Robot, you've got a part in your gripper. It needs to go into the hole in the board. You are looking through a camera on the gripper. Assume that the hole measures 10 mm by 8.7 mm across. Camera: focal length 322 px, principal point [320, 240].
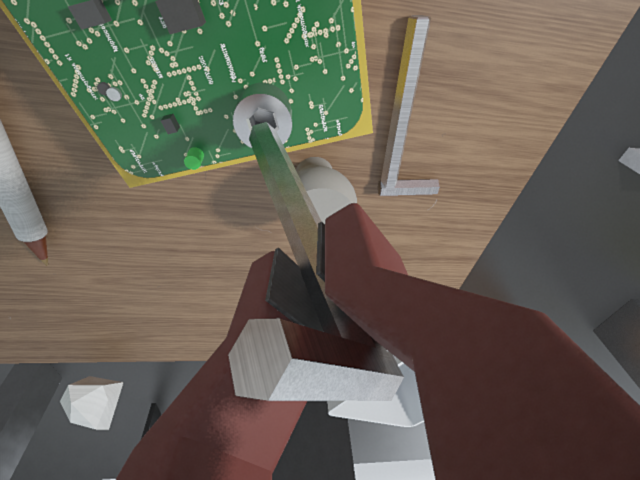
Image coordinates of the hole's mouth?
[262, 124]
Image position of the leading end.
[262, 134]
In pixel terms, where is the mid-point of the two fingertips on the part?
[324, 262]
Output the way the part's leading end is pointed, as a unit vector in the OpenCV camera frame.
[-0.34, -0.72, 0.61]
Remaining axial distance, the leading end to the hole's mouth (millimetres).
8.7 mm
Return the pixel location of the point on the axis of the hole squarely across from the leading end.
[261, 134]
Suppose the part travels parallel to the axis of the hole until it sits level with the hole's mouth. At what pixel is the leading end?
[263, 123]
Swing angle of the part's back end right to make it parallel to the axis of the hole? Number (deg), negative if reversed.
-17
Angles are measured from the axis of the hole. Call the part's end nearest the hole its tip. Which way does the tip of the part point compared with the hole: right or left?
Left
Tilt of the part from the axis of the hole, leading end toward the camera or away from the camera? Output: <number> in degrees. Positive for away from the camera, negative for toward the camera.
-4
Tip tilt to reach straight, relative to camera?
4° away from the camera.
